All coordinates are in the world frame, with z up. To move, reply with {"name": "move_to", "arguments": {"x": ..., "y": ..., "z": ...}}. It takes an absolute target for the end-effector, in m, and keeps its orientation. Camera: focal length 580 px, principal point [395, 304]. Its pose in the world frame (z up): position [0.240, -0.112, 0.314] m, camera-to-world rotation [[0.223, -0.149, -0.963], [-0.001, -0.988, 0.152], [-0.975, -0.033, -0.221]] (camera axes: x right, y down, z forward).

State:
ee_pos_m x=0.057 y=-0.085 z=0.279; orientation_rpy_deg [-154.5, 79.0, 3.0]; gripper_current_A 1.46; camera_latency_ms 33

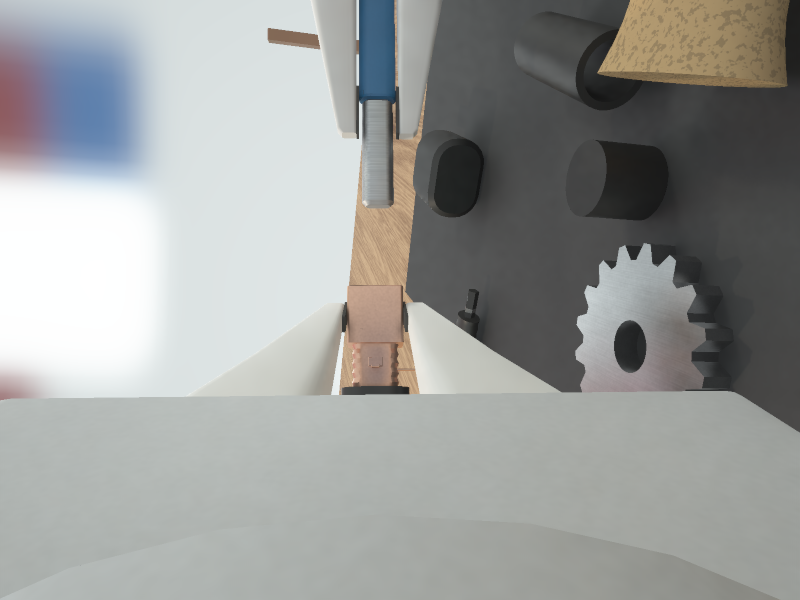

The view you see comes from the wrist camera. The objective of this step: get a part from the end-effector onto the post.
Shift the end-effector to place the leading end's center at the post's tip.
{"name": "move_to", "arguments": {"x": 0.053, "y": -0.056, "z": 0.277}}
